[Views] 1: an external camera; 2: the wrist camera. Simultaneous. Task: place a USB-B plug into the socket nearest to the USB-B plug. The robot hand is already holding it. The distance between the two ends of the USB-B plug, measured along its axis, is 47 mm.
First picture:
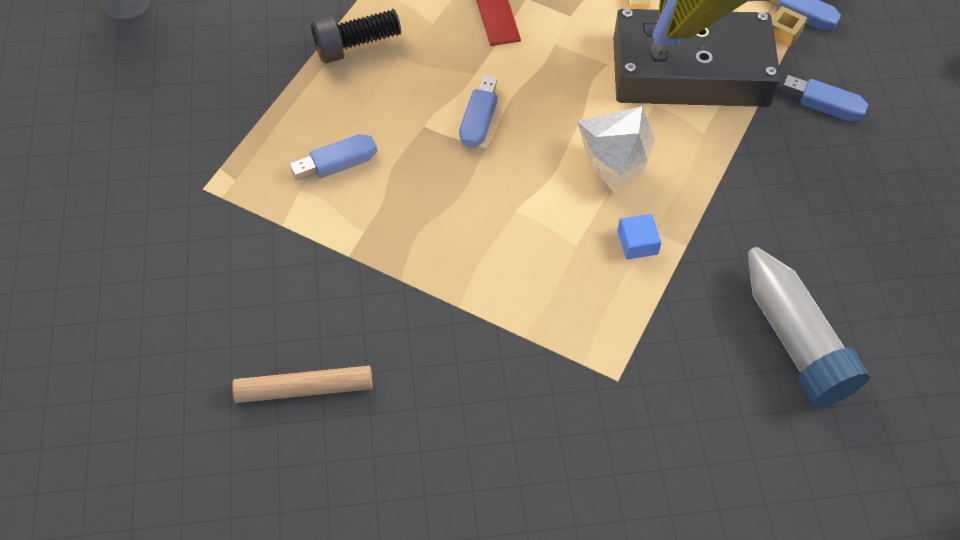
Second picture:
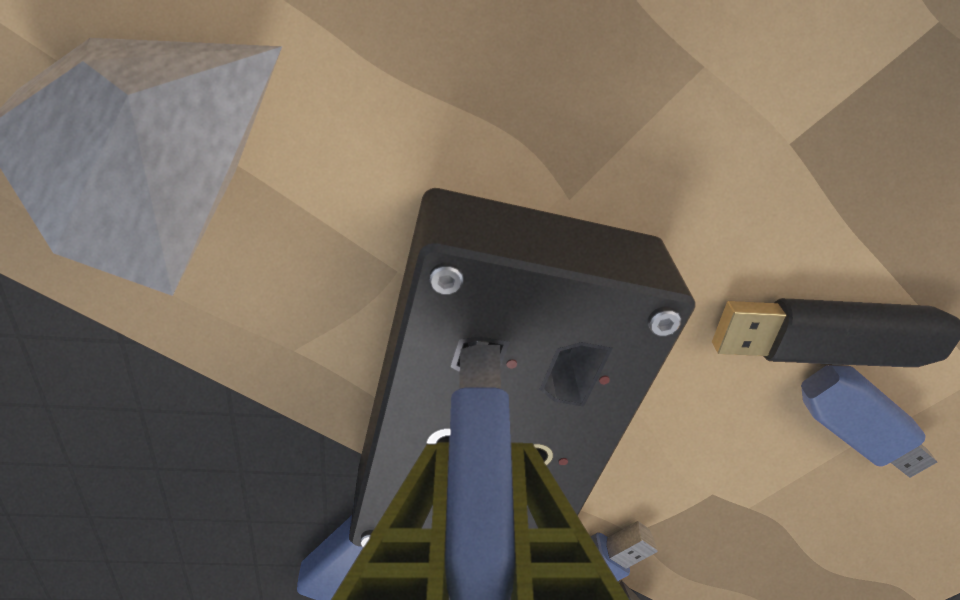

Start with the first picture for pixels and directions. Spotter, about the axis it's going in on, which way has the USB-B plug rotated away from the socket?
Counterclockwise
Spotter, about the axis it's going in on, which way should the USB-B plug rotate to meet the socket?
Clockwise
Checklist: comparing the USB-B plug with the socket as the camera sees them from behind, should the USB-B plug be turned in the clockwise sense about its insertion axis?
Yes
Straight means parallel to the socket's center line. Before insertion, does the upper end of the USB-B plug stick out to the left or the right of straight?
right
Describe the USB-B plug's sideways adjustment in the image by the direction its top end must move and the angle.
Left, 10°
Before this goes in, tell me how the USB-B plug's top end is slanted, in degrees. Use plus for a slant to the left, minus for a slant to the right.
-10°
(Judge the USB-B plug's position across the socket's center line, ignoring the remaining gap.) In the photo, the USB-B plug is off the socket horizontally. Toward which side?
The left side
